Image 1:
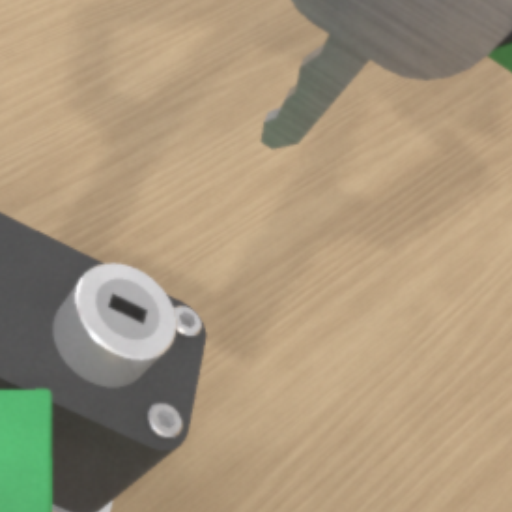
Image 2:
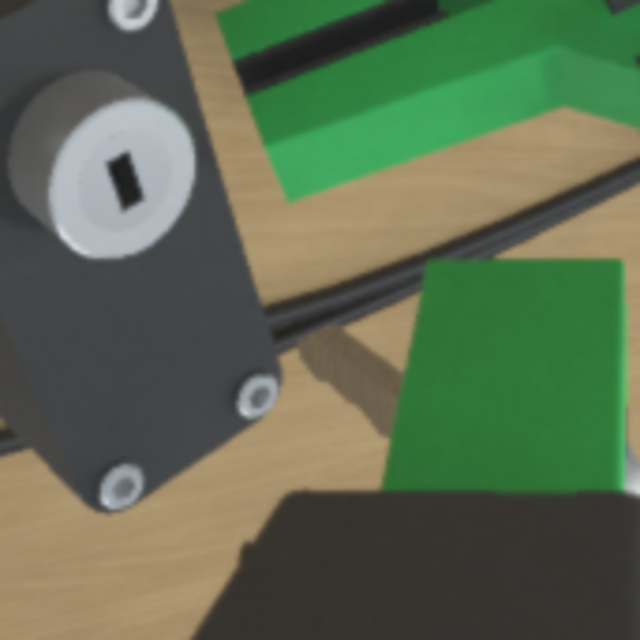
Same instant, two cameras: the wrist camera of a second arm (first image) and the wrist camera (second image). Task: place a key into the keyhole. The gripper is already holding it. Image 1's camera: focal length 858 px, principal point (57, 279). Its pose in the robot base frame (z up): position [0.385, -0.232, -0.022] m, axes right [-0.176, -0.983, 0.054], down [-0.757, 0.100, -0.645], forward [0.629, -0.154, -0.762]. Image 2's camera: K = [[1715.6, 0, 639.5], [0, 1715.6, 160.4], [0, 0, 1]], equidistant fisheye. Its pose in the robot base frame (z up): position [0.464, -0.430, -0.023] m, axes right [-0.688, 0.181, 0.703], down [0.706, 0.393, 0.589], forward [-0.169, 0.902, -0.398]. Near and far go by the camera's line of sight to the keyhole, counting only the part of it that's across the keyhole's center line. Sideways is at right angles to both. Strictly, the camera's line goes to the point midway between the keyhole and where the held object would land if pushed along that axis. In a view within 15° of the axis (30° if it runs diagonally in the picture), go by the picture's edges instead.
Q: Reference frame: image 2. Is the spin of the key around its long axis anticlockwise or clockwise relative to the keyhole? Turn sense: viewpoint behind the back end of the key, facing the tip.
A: clockwise
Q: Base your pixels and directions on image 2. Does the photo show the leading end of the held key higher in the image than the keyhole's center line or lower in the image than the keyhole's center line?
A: lower
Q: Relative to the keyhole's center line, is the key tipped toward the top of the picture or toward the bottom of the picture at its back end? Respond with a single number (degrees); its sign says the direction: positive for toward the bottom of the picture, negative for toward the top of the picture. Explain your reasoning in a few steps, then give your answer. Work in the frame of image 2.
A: Tip at (309, 343)
10 mm back along its center line: (370, 389)
If it were straight, that would be at (371, 387)
The difference has a component of 1.9 px toward the bottom of the picture
At about 10.72 px/mm, that's 1.9 / 10.72 = 0.2 mm
Its back end leans asin(0.2 / 10) = 1° that way, so its tip points toward the top of the picture
So: 1
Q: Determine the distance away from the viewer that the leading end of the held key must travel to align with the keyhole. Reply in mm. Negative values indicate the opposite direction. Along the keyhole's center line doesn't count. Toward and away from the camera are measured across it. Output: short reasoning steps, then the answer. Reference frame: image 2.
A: Image 2: tip at (309, 343), keyhole at (125, 181)
Image 1: tip at (268, 140), keyhole at (128, 308)
Let g be the gap along the axis, d the offset away from image 2's camera, and s the offset downward in image 2
s ≈ 2.6 mm
In image 2 it looks 23.5 mm out along the axis: 0.6 g + 0.8 d - 0.01 s = 23.5
In image 1 it looks 31.0 mm out along the axis: 0.67 g - 0.56 d + 0.49 s = 31.0
Solving: g = 42.4 mm, d = -2.4 mm
So: 2.4
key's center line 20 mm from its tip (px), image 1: (356, 32)
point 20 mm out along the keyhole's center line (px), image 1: (182, 244)
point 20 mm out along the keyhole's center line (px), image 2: (216, 246)
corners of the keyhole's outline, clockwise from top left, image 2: (105, 162), (128, 149), (145, 199), (122, 212)
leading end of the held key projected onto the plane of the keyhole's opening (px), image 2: (98, 189)
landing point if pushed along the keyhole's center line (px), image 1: (136, 296)
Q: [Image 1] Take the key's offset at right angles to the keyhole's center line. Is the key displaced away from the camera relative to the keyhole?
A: Yes
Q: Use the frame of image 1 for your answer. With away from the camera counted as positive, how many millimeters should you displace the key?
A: -3.6 mm
